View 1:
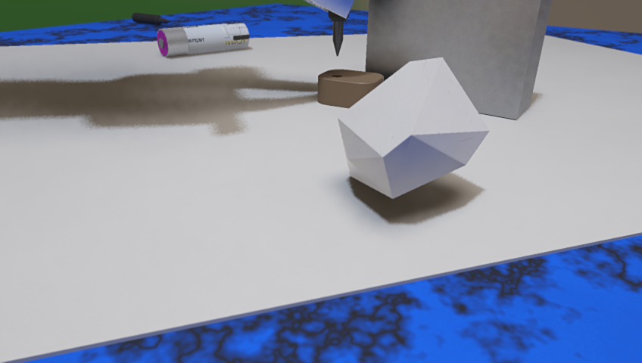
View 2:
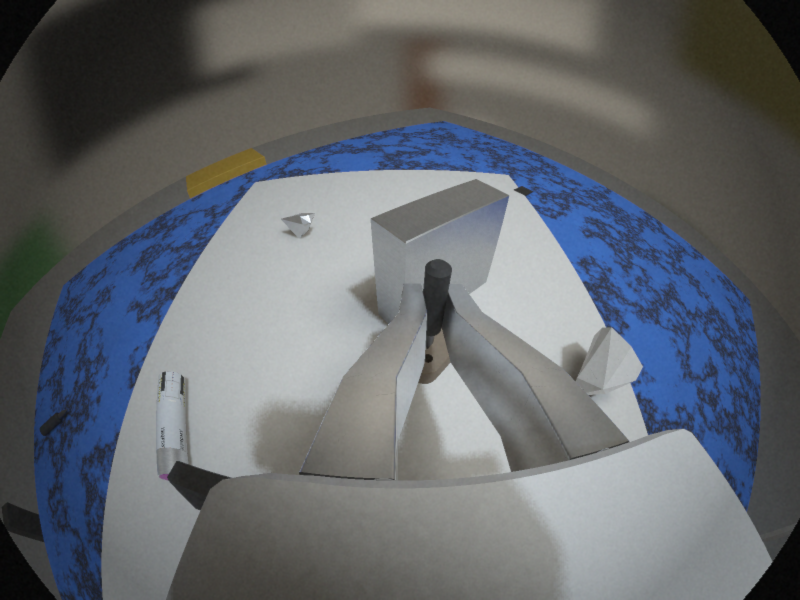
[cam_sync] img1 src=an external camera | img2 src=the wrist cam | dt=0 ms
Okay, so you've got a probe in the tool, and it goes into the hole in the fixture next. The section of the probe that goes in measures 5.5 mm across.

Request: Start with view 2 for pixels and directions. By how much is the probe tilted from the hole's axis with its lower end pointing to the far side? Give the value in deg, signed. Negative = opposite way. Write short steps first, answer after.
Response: If it were straight, the probe would be seen about 32° from end-on
It's seen about 32° from end-on
Its rear end leans 32 - 32 = 0°
Answer: 0
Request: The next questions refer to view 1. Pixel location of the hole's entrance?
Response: [336, 76]
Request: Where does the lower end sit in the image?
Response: [337, 56]
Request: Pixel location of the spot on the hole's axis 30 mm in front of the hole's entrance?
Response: [338, 16]
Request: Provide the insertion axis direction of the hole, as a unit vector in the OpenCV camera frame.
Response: [-0.02, 0.90, 0.43]
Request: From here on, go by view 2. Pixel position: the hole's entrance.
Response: [428, 358]
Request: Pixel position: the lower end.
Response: [427, 348]
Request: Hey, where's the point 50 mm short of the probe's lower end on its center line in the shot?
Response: [436, 283]
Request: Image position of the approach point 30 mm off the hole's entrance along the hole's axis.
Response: [432, 327]
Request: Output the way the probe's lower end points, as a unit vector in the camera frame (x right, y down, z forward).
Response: [0.00, 0.66, 0.75]
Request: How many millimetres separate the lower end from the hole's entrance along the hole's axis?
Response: 10.3 mm
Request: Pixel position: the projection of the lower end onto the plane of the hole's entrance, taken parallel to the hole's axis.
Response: [426, 357]
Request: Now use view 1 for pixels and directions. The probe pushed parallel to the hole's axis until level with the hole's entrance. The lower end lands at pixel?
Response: [336, 75]
